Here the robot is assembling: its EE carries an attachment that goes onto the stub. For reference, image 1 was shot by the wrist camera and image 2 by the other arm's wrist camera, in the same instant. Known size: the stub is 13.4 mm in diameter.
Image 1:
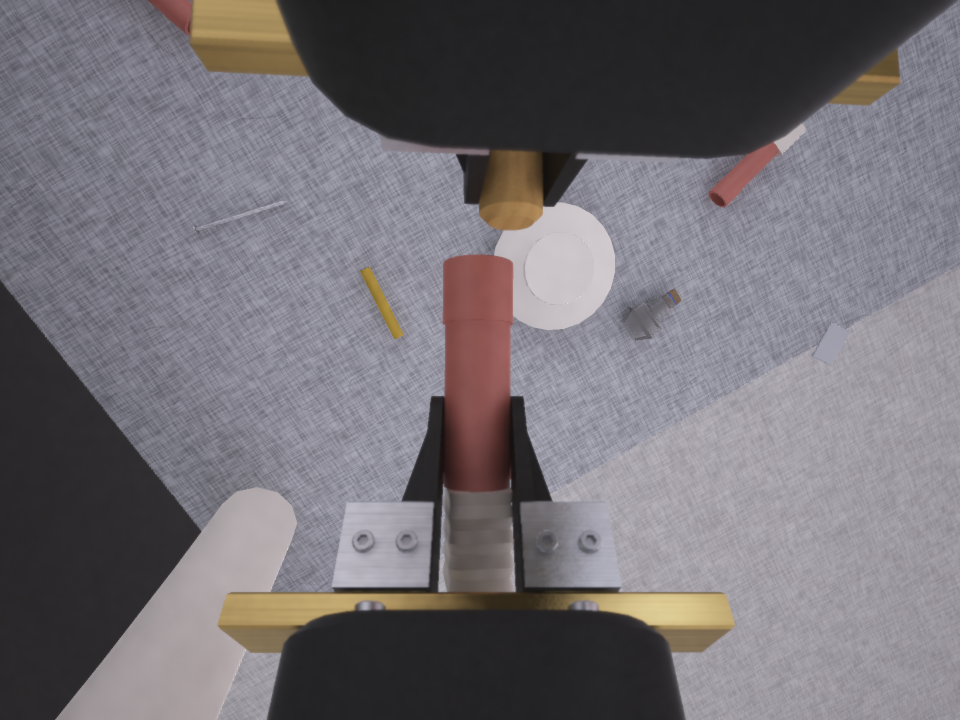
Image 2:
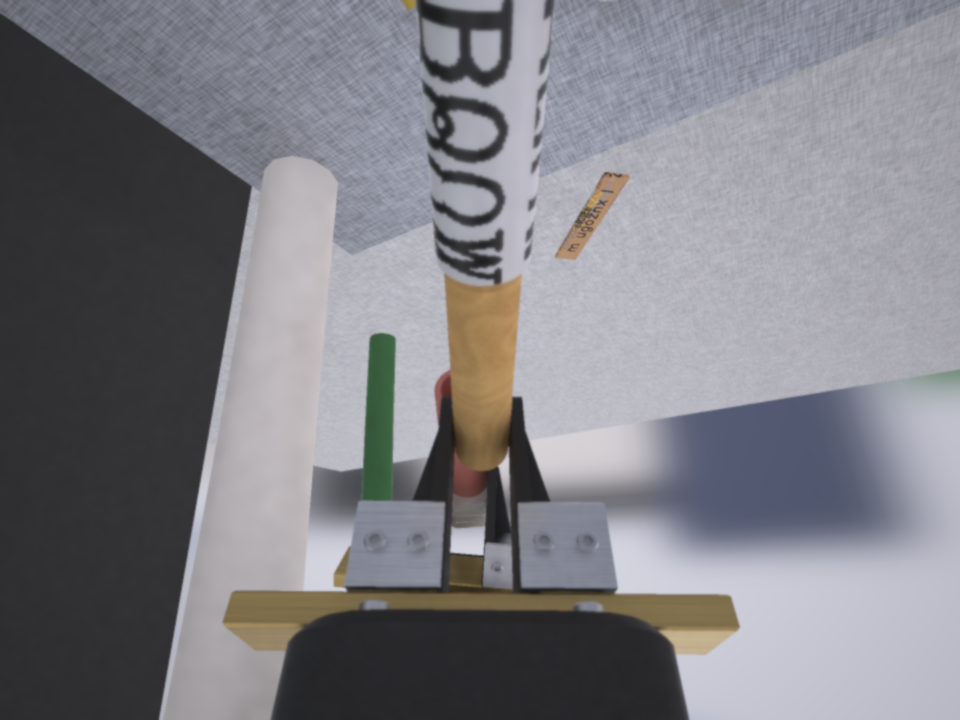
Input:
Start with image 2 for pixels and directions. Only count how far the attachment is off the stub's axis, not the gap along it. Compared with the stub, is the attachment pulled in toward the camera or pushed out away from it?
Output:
Pushed out
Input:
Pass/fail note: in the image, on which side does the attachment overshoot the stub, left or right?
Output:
Left
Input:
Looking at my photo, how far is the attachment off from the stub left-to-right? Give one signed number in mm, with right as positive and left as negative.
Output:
-4.4 mm
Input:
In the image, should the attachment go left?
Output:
No
